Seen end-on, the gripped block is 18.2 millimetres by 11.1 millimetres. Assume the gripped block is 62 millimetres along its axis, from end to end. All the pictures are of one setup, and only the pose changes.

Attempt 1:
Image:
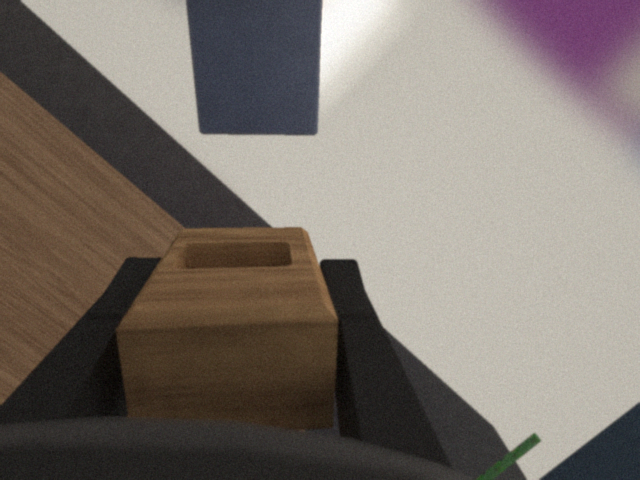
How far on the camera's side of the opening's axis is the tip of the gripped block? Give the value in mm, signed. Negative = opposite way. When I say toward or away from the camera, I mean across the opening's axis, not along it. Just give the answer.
+1.2

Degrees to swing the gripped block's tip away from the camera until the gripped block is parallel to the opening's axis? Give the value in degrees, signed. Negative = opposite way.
-11

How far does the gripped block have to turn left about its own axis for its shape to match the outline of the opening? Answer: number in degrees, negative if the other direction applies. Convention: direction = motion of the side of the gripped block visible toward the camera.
0

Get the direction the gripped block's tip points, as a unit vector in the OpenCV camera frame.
[-0.04, 0.87, 0.49]

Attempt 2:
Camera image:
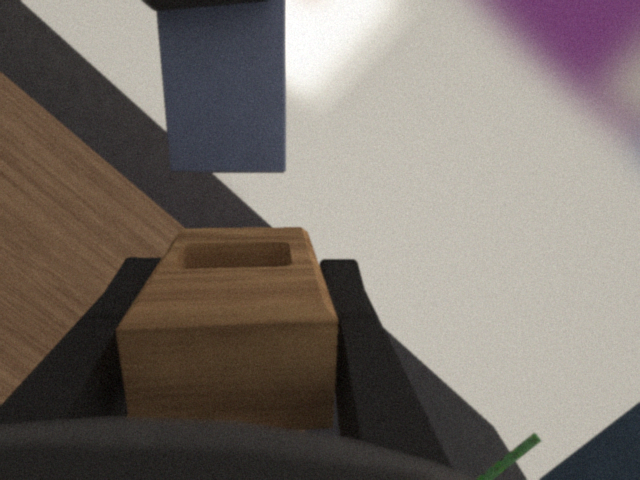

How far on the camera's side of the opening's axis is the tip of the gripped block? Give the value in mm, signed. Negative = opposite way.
0.0

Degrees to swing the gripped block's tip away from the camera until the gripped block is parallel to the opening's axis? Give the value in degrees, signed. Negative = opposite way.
0

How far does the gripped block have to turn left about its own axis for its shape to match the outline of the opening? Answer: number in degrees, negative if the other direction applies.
0

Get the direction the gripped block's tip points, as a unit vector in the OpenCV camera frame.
[-0.03, 0.95, 0.32]

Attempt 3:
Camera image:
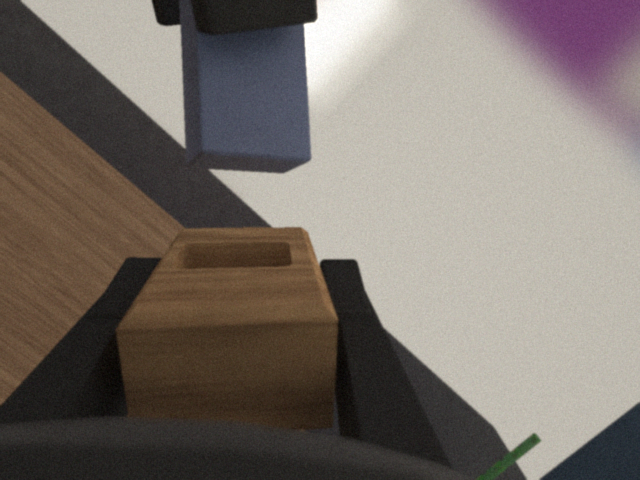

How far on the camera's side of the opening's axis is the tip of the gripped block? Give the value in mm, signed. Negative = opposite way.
+2.8

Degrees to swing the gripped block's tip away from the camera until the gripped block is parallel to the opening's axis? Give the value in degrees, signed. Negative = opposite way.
+21

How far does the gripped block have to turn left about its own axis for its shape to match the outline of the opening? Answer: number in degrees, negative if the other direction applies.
+23

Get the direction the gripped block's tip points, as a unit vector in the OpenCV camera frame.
[0.05, 1.00, -0.04]
